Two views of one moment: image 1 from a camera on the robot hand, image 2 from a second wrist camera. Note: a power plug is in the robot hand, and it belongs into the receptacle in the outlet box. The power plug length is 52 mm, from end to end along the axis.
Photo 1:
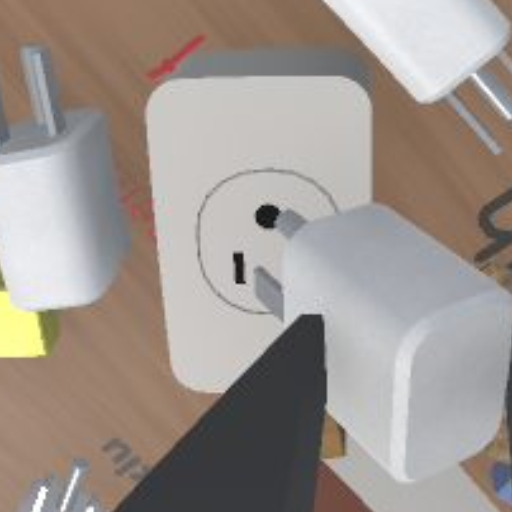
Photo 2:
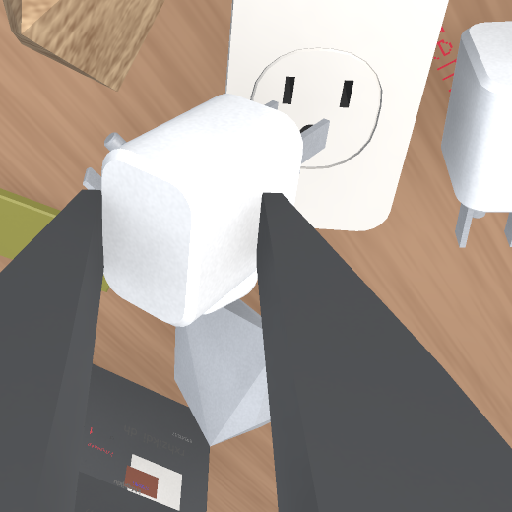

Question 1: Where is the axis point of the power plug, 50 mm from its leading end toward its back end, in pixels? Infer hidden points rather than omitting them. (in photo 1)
(452, 389)

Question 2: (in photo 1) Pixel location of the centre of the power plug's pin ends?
(285, 247)

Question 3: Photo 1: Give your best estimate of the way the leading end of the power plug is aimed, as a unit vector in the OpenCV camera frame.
[-0.60, -0.54, 0.60]

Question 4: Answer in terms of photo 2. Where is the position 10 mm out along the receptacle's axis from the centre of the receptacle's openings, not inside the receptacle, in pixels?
(316, 137)

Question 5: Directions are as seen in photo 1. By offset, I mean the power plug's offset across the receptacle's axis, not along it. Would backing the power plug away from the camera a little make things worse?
No

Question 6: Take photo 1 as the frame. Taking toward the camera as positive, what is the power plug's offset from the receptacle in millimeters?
3.9 mm

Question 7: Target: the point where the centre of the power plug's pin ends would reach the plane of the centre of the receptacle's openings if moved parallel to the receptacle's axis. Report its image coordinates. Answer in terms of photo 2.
(294, 122)

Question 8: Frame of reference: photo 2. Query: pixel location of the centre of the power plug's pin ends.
(296, 144)

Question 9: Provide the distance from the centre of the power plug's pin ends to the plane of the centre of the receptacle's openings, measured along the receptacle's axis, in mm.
8.6 mm

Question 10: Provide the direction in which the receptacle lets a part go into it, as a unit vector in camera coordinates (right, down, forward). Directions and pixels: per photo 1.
[-0.05, -0.54, 0.84]

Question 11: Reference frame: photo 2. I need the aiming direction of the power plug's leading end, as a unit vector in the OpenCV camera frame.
[0.62, -0.44, 0.65]

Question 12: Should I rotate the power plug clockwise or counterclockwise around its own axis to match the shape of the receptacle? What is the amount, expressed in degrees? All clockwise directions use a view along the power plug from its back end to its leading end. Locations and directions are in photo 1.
Clockwise, 1 degree

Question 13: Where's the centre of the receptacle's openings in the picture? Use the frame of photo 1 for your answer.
(269, 244)

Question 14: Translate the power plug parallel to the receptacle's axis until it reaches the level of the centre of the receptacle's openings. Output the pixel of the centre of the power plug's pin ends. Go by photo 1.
(289, 230)

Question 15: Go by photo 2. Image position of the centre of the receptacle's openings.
(314, 112)

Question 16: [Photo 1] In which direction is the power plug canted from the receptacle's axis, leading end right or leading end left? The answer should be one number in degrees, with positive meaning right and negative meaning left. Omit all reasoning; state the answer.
-35

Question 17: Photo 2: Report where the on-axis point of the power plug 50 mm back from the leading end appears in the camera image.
(149, 240)

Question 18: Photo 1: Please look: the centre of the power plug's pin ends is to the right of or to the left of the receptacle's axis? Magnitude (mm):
Right, 3.2 mm

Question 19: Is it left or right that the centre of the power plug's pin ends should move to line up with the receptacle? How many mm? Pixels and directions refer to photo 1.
Left, 3.2 mm

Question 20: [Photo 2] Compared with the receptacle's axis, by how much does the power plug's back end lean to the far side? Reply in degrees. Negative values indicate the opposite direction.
-15

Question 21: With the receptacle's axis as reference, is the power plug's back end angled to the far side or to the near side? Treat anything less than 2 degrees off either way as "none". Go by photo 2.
Near side
